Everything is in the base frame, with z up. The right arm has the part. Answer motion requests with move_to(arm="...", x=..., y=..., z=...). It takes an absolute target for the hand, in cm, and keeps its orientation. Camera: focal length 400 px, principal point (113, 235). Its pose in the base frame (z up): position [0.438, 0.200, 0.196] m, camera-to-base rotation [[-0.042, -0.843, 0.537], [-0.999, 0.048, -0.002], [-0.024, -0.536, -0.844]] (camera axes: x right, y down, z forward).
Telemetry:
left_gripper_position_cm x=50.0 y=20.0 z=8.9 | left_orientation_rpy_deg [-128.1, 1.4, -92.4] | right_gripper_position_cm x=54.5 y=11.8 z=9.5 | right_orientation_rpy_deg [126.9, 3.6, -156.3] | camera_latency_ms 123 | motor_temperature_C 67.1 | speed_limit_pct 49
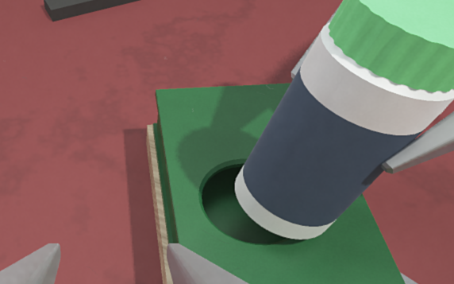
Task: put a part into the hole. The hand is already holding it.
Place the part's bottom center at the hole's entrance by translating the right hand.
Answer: move_to(arm="right", x=55.1, y=12.7, z=9.0)
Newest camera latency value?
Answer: 123 ms
